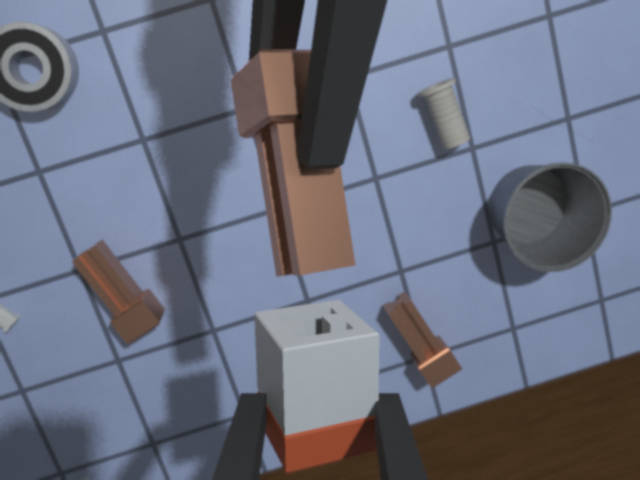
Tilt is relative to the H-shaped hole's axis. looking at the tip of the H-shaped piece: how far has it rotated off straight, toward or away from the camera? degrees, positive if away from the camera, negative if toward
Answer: -16°

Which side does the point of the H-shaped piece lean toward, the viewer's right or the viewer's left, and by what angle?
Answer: The viewer's right, 8°

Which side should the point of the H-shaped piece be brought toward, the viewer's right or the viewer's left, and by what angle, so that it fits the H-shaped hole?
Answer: The viewer's left, 8°

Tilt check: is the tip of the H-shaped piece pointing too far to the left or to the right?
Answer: right

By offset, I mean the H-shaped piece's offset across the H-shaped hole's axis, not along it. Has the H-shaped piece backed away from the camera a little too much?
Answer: Yes

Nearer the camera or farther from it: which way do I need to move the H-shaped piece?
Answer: Nearer the camera.
